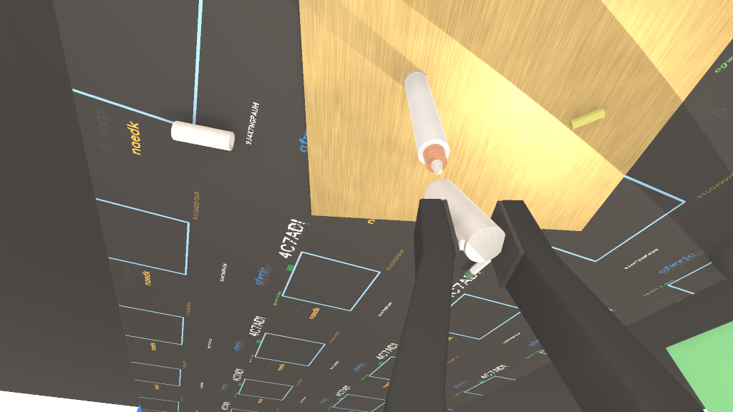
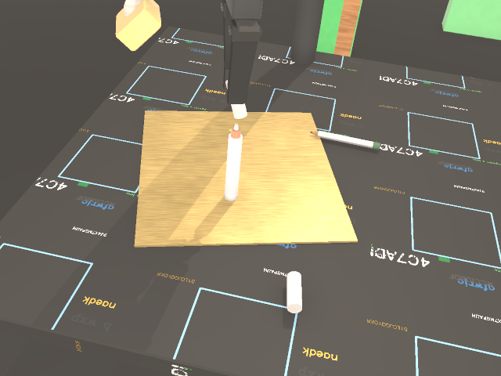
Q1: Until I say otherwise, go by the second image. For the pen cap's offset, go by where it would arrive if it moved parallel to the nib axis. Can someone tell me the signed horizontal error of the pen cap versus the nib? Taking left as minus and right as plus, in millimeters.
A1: +4.4 mm

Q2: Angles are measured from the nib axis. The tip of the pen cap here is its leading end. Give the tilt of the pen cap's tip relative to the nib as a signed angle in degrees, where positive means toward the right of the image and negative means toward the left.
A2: +17.0°

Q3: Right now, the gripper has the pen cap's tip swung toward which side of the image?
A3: Right

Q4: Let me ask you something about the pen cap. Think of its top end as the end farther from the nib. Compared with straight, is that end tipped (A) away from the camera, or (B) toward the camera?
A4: A

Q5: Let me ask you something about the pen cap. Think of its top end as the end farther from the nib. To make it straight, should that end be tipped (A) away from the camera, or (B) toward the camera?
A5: B

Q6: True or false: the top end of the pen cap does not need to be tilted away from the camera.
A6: True
